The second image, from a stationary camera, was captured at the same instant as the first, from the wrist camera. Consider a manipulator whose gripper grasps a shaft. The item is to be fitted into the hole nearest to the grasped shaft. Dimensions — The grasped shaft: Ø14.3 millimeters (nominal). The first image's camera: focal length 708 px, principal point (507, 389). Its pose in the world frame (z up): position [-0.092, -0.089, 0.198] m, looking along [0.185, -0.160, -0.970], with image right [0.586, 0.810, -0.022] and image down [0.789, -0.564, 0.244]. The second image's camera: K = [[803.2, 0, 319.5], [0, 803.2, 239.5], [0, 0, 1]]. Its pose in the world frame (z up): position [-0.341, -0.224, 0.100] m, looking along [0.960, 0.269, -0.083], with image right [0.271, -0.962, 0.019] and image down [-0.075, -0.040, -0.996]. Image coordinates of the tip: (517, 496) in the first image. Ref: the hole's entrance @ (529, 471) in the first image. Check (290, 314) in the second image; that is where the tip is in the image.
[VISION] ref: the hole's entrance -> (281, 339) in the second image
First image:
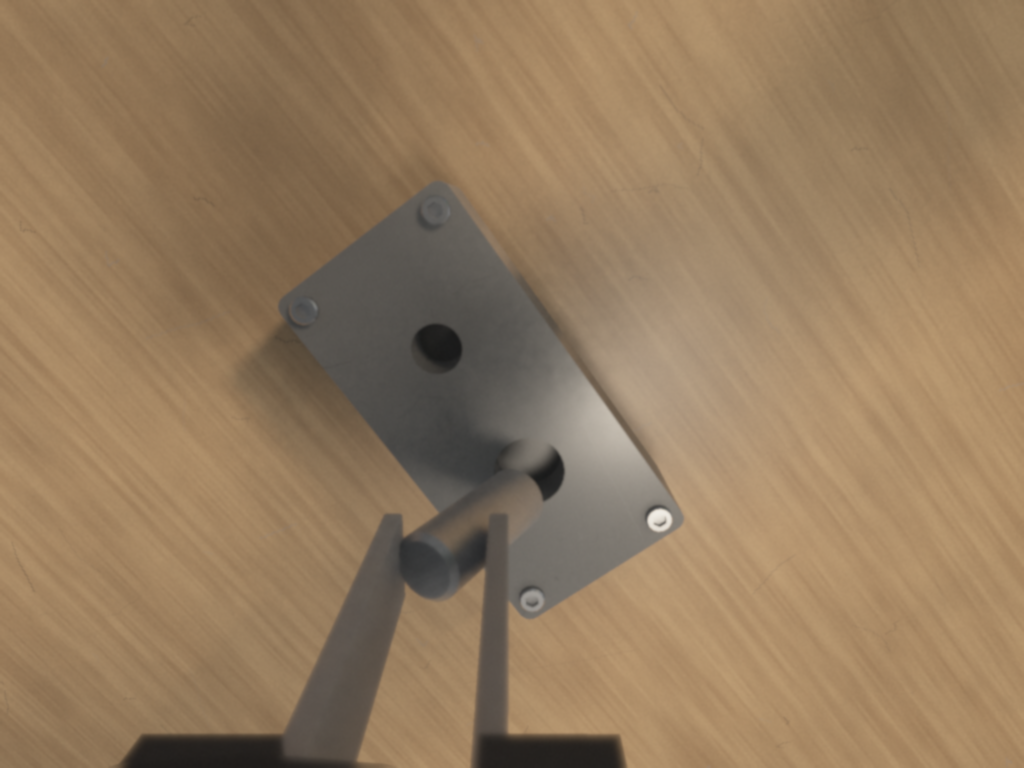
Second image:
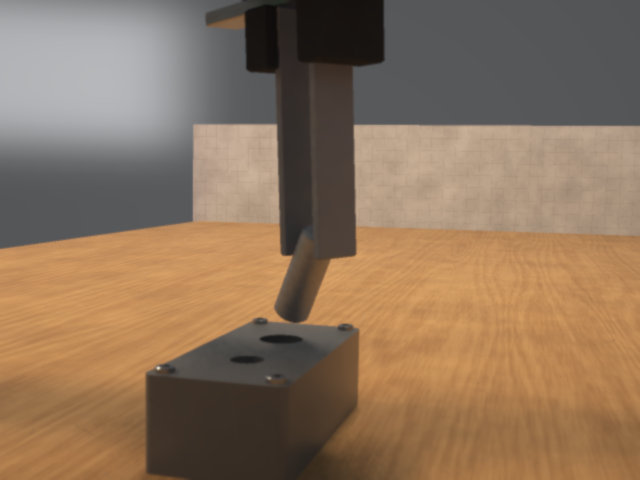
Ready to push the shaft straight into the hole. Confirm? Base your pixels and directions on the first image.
Not yet. Tilt the shaft's back end 27.4° right, pivoting on its tip. Shift the shaft 3 mm right and 2 mm closer to the camera. Then guide it straight in.

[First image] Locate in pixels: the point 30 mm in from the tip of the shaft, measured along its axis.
(446, 552)

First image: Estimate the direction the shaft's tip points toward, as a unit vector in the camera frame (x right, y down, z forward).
[0.48, -0.24, 0.84]

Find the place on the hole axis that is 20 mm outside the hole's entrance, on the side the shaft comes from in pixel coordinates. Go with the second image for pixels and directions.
(281, 289)

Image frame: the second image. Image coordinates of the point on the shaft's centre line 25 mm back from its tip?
(310, 261)

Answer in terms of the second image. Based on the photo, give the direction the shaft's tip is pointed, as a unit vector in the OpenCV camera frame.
[-0.32, 0.85, 0.42]

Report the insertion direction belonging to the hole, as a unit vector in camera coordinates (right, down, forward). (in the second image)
[-0.02, 1.00, 0.08]

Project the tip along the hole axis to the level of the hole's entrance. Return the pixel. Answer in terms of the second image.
(289, 339)

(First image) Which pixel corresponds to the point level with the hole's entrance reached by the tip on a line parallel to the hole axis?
(517, 480)
